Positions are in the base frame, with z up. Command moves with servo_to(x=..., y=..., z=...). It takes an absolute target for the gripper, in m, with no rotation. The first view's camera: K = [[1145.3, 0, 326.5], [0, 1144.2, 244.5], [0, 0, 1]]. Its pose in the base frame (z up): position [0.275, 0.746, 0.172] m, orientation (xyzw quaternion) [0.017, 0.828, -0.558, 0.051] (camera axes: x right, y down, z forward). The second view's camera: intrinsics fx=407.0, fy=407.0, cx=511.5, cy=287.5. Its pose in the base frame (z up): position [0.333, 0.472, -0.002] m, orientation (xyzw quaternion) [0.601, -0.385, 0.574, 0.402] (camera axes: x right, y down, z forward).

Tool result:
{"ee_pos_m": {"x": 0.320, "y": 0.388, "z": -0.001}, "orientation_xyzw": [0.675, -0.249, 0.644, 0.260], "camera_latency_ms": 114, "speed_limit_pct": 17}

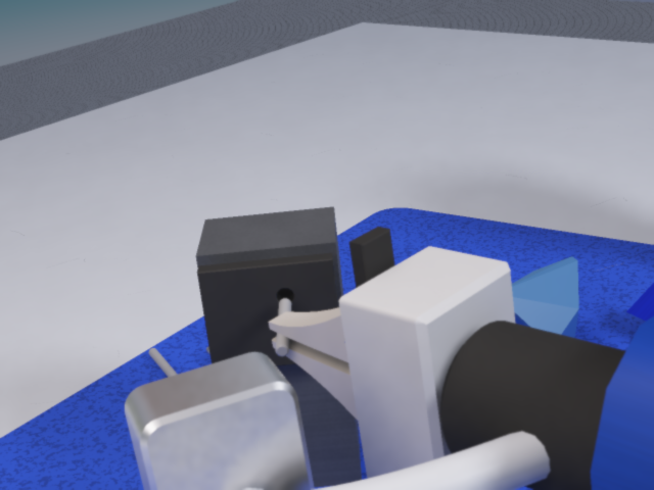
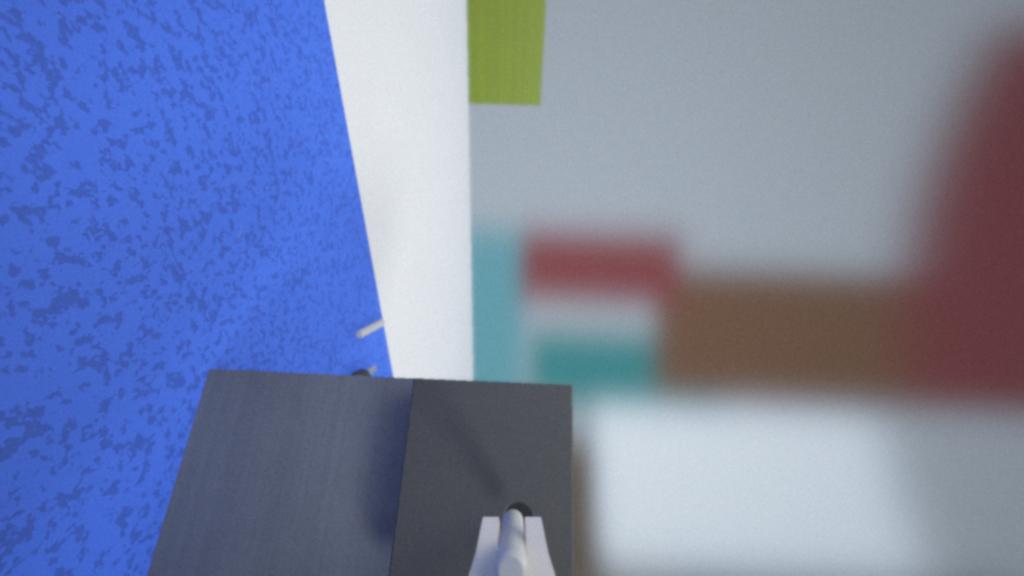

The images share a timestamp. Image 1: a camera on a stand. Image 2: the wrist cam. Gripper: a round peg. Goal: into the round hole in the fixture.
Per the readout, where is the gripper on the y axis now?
0.388
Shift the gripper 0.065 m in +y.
servo_to(x=0.320, y=0.453, z=-0.001)
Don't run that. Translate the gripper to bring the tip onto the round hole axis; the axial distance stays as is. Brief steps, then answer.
Now at {"x": 0.320, "y": 0.388, "z": -0.001}
Move by {"x": 0.000, "y": 0.000, "z": 0.001}
x: 0.320 + 0.000 = 0.320
y: 0.388 + 0.000 = 0.388
z: -0.001 + 0.001 = 0.000
Answer: servo_to(x=0.320, y=0.388, z=0.000)
